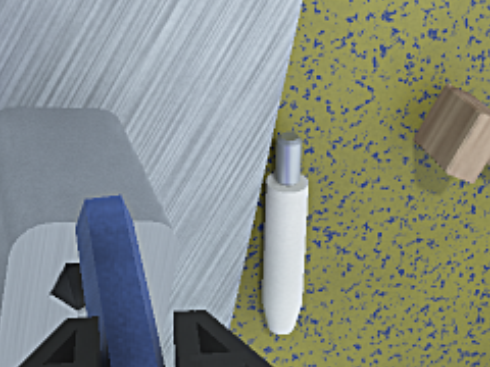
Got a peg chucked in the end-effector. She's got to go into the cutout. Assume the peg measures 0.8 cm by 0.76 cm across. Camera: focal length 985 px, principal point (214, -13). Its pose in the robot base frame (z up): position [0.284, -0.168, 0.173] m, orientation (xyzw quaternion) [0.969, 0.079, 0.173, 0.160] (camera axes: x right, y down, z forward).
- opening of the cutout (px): (82, 286)
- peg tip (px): (103, 217)
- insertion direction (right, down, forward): [-0.31, -0.34, 0.89]
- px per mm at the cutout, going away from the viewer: 5.3
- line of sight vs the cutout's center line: 38°
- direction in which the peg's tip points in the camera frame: [-0.21, -0.41, 0.89]
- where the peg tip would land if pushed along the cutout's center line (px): (89, 179)

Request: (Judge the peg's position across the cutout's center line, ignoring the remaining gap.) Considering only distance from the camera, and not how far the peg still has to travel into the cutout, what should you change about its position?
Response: Move it farther from the camera

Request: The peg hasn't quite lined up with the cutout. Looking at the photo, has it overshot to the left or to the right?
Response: It has overshot to the right.

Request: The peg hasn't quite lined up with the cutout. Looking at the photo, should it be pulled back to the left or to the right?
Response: It should be pulled back to the left.

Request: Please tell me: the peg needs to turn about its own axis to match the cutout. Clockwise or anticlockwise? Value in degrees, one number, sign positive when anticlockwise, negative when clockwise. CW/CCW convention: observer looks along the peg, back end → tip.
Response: -12

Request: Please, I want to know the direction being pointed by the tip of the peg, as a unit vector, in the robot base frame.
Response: [0.08, 0.09, -0.99]

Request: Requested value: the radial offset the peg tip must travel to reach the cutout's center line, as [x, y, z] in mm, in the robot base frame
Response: [2.2, -18.5, 0.0]

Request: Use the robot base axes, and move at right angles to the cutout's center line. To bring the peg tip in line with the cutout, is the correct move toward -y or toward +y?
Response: -y

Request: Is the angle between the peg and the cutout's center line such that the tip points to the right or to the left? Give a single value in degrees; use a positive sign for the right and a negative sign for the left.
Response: +7

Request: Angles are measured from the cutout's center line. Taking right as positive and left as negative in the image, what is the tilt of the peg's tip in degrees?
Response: 7°

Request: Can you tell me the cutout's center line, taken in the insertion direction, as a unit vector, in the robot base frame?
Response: [0.00, 0.00, -1.00]

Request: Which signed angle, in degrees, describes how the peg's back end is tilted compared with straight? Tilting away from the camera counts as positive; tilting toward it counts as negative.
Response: +3°

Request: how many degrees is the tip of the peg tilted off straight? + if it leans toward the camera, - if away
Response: +3°
